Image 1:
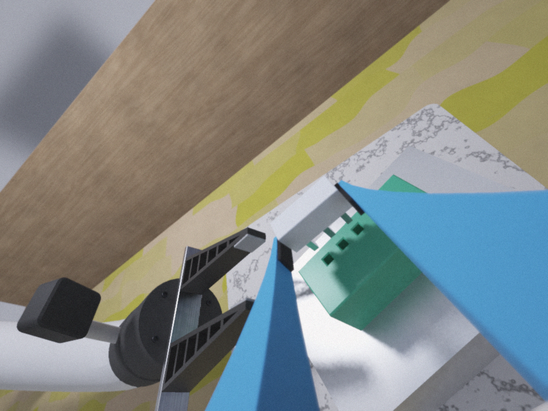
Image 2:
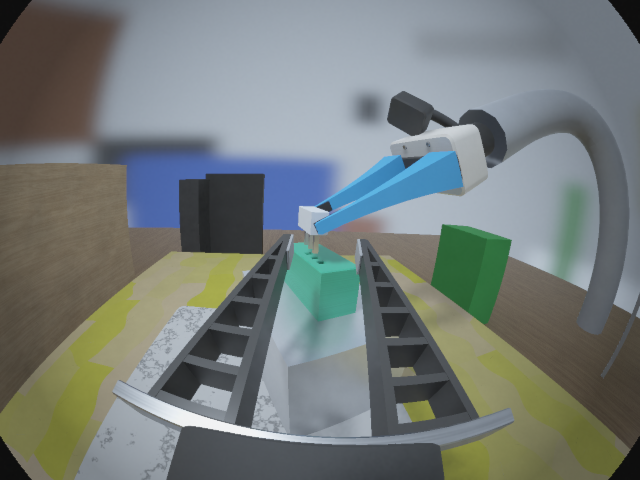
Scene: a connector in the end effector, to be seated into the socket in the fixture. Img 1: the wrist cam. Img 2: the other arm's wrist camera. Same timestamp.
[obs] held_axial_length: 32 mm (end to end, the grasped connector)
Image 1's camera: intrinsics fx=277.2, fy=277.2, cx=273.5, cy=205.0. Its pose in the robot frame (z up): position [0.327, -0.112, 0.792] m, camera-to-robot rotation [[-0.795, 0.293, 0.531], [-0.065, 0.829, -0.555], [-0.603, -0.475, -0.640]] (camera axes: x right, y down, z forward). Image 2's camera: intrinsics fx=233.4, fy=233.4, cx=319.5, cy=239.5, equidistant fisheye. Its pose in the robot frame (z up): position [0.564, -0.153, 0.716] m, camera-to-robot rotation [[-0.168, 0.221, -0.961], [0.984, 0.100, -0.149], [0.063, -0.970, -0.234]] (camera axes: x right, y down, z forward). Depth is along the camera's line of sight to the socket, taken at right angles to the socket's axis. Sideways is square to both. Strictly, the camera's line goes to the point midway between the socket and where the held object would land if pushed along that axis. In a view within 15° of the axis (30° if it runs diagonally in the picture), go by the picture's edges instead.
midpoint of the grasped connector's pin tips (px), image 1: (331, 234)
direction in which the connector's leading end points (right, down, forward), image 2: [-0.06, 0.97, 0.23]
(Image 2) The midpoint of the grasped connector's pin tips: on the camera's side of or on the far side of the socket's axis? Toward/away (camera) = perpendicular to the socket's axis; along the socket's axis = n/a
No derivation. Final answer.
camera's side
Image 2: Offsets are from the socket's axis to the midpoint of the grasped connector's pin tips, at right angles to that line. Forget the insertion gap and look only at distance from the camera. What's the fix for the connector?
Move it away from the camera.
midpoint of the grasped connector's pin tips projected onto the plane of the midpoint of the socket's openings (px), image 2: (310, 258)
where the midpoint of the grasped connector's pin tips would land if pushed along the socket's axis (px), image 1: (338, 239)
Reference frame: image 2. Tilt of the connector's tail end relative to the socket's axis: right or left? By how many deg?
0 degrees
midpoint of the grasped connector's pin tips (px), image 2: (310, 248)
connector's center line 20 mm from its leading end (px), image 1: (313, 218)
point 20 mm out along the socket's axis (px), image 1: (325, 229)
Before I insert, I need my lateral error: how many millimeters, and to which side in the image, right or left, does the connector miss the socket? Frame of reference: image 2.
4 mm, left
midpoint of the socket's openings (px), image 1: (342, 244)
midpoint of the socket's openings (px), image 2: (314, 257)
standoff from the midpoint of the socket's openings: 0.8 cm
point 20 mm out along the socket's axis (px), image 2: (316, 233)
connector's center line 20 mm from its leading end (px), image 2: (312, 223)
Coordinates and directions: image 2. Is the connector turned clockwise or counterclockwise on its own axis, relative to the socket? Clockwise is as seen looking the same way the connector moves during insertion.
clockwise
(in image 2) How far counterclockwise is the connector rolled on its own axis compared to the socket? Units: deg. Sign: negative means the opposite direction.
-8
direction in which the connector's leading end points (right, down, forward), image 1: [0.60, 0.48, 0.64]
